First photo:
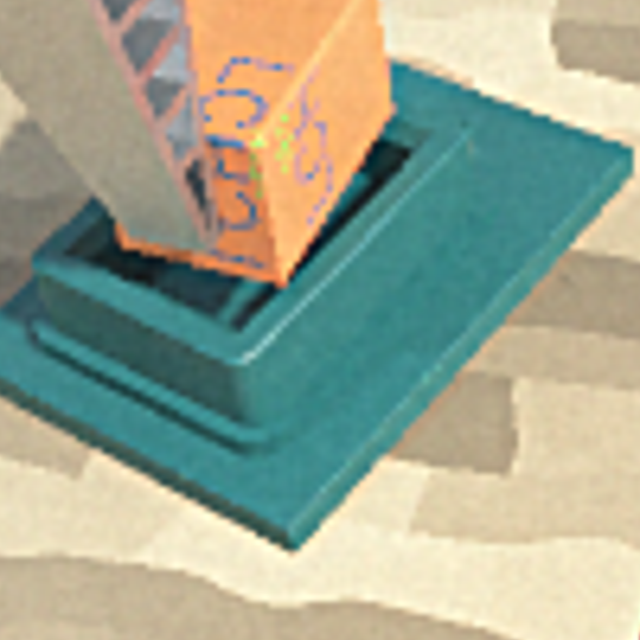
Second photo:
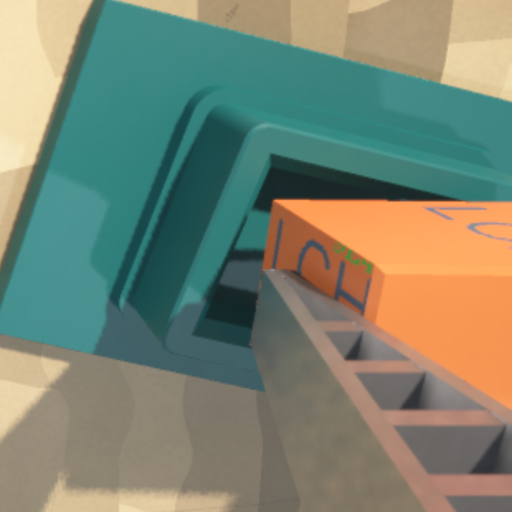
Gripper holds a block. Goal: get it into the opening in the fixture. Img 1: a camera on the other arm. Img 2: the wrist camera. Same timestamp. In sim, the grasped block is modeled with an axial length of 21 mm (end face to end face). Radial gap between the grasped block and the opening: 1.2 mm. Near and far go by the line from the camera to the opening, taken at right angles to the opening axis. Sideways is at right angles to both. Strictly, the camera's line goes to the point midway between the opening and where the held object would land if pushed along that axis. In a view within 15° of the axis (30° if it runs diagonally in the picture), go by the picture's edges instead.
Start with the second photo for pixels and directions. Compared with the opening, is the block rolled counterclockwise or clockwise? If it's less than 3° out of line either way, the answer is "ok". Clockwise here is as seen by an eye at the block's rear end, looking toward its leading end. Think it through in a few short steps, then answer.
Across its leading end, its midline runs from (368, 339) to (395, 204)
Matched to the opening, that would run from (351, 336) to (413, 207)
So it's rolled about 14° counterclockwise
Answer: counterclockwise
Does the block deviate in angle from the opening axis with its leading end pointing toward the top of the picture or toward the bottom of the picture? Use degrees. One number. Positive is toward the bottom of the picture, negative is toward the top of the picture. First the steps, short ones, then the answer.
Leading end at (381, 273)
10 mm back along its center line: (439, 311)
If it were straight, that would be at (441, 313)
The difference has a component of 1.0 px toward the top of the picture
At about 9.24 px/mm, that's 1.0 / 9.24 = 0.1 mm
Its rear end leans asin(0.1 / 10) = 1° that way, so its leading end points toward the bottom of the picture
Answer: 1
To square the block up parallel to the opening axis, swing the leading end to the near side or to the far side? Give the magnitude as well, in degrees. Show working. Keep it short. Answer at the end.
If it were straight, the block would be seen about 43° from end-on
It's seen about 41° from end-on
Its rear end leans 43 - 41 = 2° to the near side, so its leading end points to the far side
Answer: near side, 2°
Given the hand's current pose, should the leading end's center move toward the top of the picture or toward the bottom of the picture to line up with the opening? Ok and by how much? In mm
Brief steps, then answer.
Leading end at (381, 273), opening at (362, 278)
Gap along the axis ≈ 2.5 mm
Pushed straight in, it lands at (368, 264)
Its miss has a component of 15.3 px toward the top of the picture
Scale that way ≈ 8.0 px/mm
Offset = 15.3 / 8.0 = 1.9 mm
Answer: down, 1.9 mm
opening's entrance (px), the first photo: (250, 192)
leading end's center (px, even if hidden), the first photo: (261, 181)
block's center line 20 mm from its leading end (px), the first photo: (237, 43)
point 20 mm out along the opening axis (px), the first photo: (218, 58)
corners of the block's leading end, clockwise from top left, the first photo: (244, 89), (384, 117), (279, 283), (131, 248)
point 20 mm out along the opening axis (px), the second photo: (488, 367)
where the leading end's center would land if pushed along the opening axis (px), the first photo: (264, 197)
